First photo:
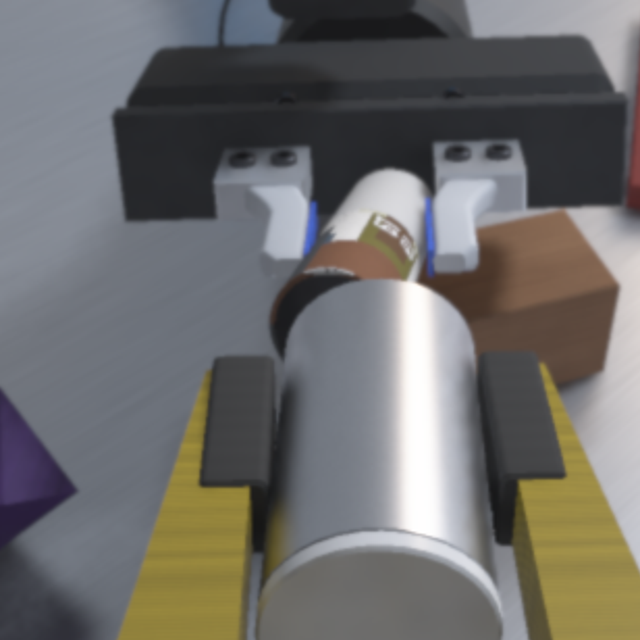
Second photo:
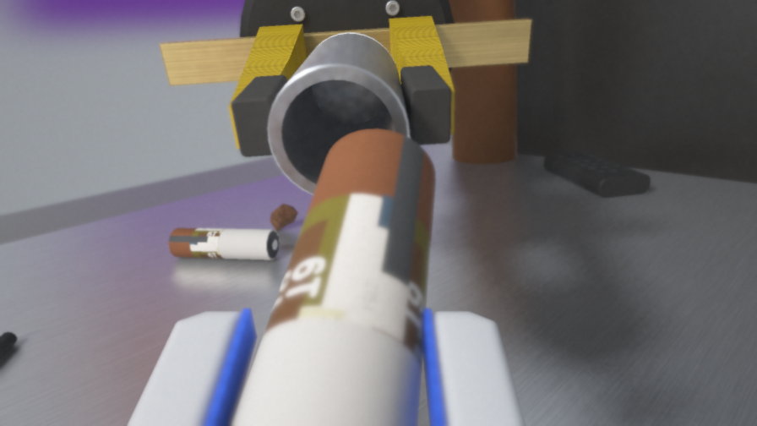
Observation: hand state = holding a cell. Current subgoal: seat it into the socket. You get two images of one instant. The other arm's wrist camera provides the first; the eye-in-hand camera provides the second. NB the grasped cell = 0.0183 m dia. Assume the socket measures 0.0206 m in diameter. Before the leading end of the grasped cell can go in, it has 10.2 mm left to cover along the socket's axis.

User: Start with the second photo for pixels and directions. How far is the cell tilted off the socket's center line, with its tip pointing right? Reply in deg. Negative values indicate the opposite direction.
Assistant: 6

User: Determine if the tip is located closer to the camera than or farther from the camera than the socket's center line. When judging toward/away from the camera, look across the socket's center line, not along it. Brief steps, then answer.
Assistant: The second photo: tip at (380, 174), socket at (338, 137)
The first photo: tip at (329, 328), socket at (380, 354)
Let g be the gap along the axis, d the offset away from the second photo's camera, and s the offset to the right in the second photo
s ≈ 7.8 mm
In the second photo it looks 4.2 mm out along the axis: 0.32 g + 0.94 d - 0.13 s = 4.2
In the first photo it looks 3.8 mm out along the axis: 0.62 g - 0.78 d - 0.13 s = 3.8
Solving: g = 10.3 mm, d = 2.0 mm
Answer: Farther

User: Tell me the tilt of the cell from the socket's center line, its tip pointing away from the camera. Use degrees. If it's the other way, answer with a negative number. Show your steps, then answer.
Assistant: Tip at (380, 174)
30 mm back along its center line: (346, 334)
If it were straight, that would be at (381, 282)
The difference has a component of 64.2 px farther from the camera
At about 7.02 px/mm, that's 64.2 / 7.02 = 9.1 mm
Its back end leans asin(9.1 / 30) = 18° that way, so its tip points closer to the camera
Answer: -18
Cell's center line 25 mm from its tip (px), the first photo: (358, 276)
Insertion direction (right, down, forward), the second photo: [0.00, -0.46, 0.89]
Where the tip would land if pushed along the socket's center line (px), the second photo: (379, 153)
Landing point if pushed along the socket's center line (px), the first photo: (326, 373)

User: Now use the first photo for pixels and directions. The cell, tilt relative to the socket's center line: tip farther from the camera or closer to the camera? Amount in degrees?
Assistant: 16° closer

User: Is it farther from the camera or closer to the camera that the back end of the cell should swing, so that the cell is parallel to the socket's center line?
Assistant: Closer
